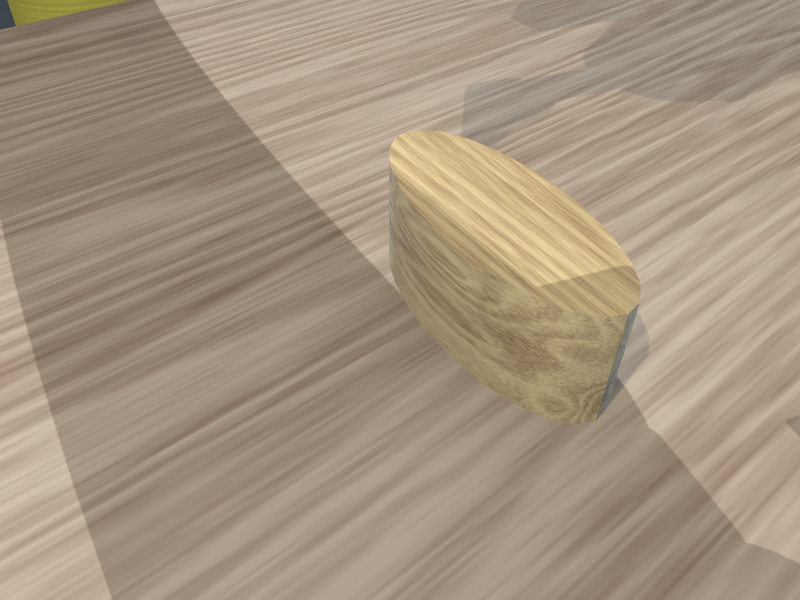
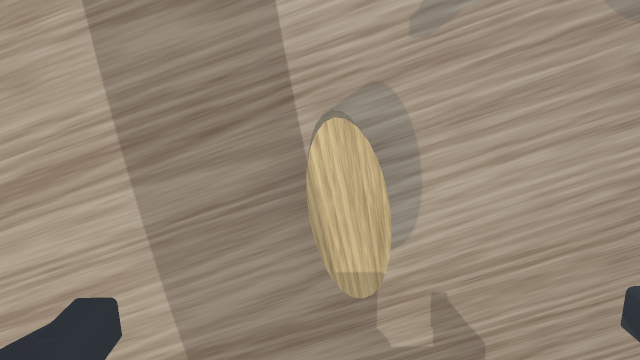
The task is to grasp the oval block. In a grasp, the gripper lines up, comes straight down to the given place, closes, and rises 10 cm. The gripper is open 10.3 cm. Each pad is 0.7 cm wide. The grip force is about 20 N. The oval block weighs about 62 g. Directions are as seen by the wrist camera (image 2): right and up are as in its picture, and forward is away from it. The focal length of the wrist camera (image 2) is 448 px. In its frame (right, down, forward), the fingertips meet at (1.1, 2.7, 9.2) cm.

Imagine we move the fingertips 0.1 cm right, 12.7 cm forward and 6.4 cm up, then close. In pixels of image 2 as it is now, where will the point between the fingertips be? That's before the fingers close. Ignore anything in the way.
(342, 103)

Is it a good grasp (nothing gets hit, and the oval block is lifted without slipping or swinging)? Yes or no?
No
